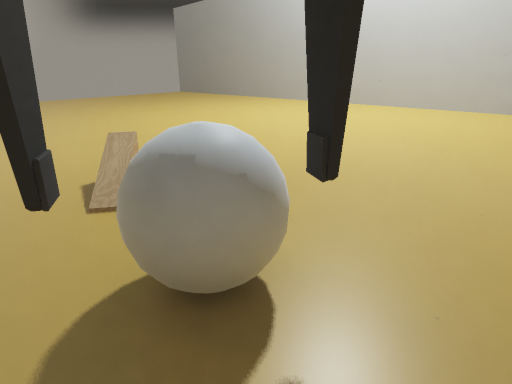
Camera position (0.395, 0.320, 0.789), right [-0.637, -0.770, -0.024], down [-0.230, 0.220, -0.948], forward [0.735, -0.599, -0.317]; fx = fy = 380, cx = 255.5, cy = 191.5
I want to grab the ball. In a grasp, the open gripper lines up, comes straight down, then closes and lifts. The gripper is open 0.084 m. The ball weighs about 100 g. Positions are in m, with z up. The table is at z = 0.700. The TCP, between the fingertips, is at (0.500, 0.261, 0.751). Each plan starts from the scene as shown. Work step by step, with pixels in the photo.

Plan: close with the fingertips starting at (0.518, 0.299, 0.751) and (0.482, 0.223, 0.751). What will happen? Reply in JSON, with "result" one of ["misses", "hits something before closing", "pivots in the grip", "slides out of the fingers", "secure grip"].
Open fingertips: (55, 203) and (313, 177)
Their height above the table: 0.051 m
Way in: clear.
The fingers overlap it by 0.012 m from their tips.
They meet a corner or a slope.
That's too steep for friction to hold.
Answer: {"result": "slides out of the fingers"}

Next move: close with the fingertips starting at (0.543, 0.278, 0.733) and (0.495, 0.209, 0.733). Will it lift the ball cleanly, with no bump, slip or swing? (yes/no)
Open fingertips: (105, 214) and (312, 204)
Their height above the table: 0.033 m
Way in: clear.
The fingers overlap it by 0.035 m from their tips.
Width at the pads: 0.068 m
Once gripped, the pads press on it head-on.
Weight: about 100 g
Center of mass: (205, 206), 0.002 m horizontally from the middle of where it's gripped
The pads can hold that.
Answer: yes

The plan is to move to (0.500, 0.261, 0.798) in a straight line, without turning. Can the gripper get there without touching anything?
Path of the gripper's tip: (194, 189) to (182, 33)
Height above the table: 0.051 m to 0.098 m
Nothing is in the way.
Answer: Yes

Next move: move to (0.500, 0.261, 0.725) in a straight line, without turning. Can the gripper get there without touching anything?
Path of the gripper's tip: (194, 189) to (200, 259)
Height above the table: 0.051 m to 0.025 m
Nothing is in the way.
Answer: Yes

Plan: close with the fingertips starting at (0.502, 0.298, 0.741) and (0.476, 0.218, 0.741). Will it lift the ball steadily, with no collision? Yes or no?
Open fingertips: (80, 246) and (335, 202)
Their height above the table: 0.041 m
Way in: clear.
The fingers overlap it by 0.012 m from their tips.
They only catch its edge, so the first finger pushes it aside.
Answer: No
